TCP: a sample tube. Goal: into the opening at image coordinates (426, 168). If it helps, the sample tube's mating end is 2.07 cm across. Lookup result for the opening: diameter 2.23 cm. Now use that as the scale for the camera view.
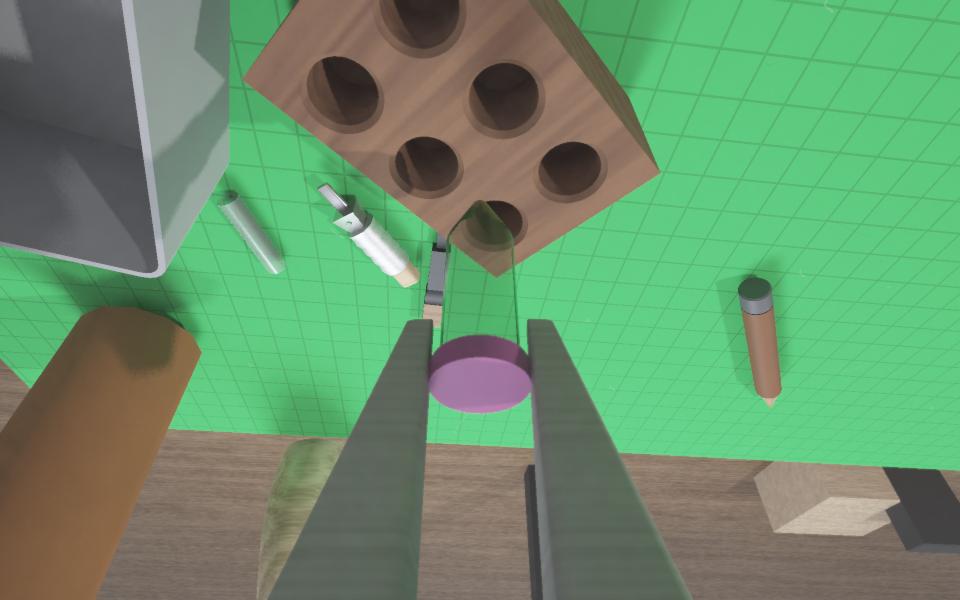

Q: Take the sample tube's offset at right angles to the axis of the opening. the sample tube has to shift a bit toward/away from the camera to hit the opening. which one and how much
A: toward, 3 mm
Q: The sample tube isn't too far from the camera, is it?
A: Yes, it is.
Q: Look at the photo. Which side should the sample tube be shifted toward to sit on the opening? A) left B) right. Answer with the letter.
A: A
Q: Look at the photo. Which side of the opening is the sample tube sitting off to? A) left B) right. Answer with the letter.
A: B
